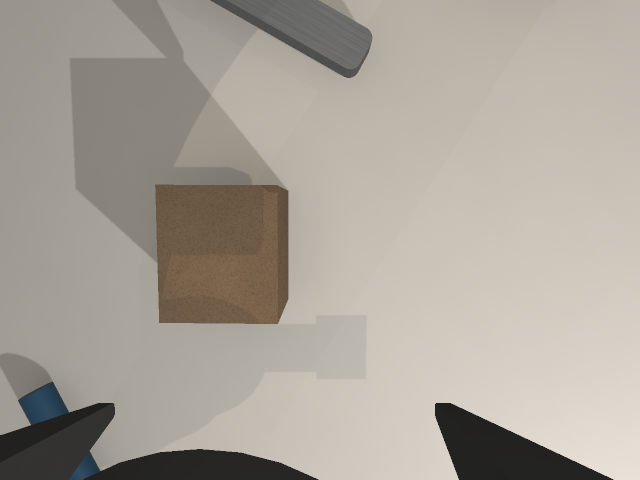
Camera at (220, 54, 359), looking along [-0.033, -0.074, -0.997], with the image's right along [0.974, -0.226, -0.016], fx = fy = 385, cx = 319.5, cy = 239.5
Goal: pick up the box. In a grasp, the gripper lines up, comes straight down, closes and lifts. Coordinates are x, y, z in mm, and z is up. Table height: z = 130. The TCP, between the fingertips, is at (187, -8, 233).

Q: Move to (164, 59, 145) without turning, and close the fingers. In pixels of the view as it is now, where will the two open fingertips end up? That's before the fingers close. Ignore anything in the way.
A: (130, 223) and (325, 222)

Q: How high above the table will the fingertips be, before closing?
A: 15 mm

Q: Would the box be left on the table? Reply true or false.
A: false

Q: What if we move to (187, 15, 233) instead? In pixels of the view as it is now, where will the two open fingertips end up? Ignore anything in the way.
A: (97, 346) and (421, 345)

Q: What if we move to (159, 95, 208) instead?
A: (12, 142) and (291, 139)

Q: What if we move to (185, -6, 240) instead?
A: (95, 416) and (435, 416)

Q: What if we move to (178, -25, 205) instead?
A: (141, 418) and (402, 418)

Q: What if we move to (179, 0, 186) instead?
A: (149, 343) and (385, 343)
